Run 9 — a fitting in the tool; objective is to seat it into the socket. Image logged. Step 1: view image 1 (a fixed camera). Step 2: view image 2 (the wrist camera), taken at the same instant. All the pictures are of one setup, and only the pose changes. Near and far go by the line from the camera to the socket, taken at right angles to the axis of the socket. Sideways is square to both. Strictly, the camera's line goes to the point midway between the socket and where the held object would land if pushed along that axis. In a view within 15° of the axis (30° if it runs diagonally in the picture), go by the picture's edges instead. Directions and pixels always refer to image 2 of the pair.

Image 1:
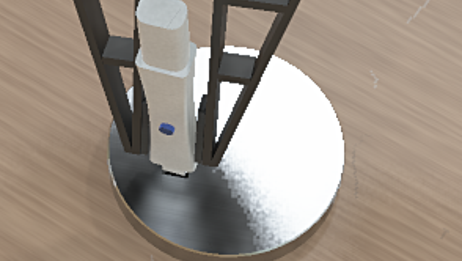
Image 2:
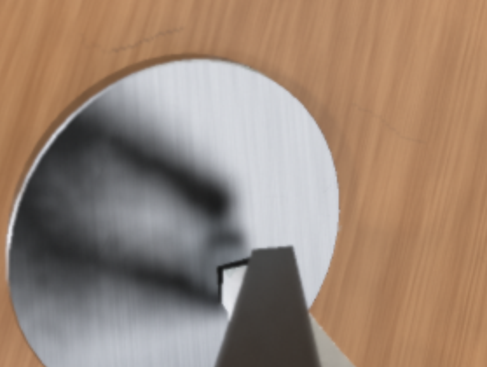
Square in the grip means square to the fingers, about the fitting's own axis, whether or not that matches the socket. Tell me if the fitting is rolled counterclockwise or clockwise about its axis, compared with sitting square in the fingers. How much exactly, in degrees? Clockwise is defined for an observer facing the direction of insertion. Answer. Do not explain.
clockwise, 6°

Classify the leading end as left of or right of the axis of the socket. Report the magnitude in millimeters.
0.0 mm

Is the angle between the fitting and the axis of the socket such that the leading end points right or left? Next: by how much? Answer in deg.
left, 2°
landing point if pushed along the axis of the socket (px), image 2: (235, 280)

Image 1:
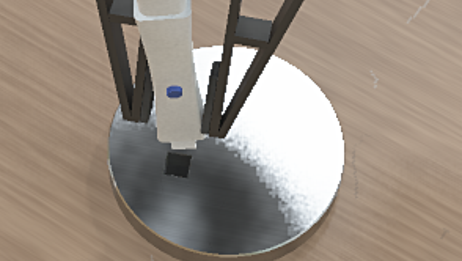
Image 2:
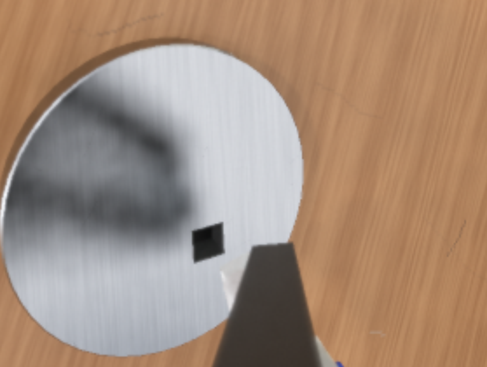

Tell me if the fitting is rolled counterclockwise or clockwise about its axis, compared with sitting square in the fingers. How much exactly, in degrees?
counterclockwise, 12°

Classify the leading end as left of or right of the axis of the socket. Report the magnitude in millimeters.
right, 0.7 mm
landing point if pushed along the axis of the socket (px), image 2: (208, 235)

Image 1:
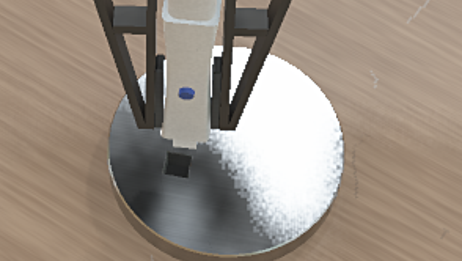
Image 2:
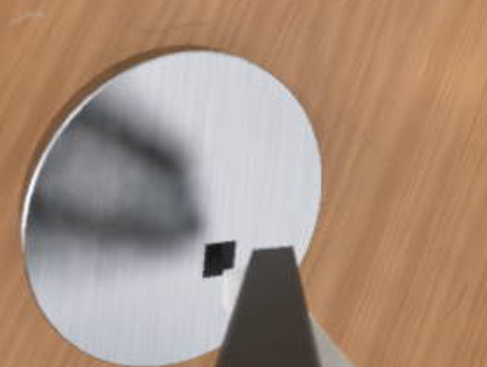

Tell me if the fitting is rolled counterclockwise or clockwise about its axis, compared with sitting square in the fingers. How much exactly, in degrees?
clockwise, 5°

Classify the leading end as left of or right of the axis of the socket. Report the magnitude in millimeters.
left, 0.1 mm

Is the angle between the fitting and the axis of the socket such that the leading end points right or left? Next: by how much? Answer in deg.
0°
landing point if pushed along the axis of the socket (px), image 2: (213, 252)

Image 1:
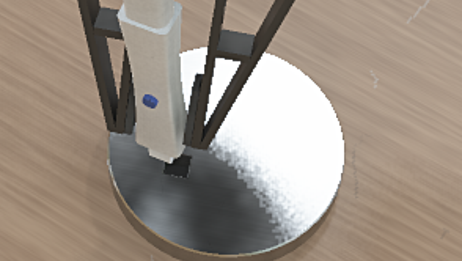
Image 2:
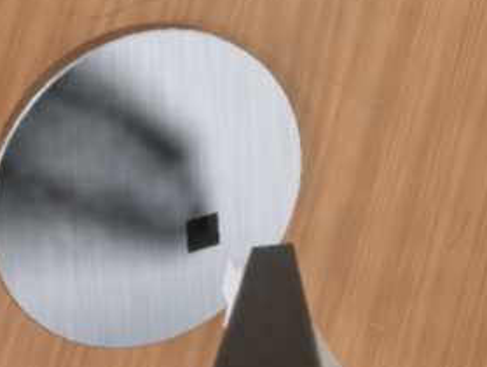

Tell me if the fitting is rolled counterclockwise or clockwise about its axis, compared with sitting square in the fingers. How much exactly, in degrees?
clockwise, 15°

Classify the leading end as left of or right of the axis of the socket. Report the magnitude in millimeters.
right, 0.9 mm

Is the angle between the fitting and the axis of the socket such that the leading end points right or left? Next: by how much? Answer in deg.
right, 3°
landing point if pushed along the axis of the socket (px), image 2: (216, 241)

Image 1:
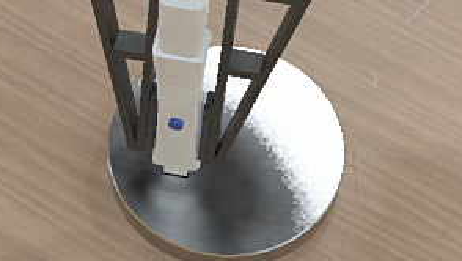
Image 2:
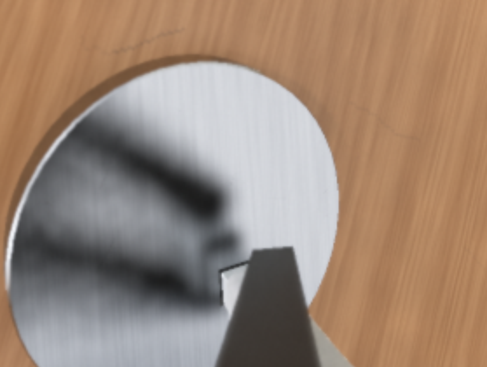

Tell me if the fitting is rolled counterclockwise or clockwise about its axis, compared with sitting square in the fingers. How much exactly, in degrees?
0°

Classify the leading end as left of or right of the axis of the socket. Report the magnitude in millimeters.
0.0 mm

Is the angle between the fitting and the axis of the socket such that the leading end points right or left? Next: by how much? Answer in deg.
0°
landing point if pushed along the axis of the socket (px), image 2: (237, 282)
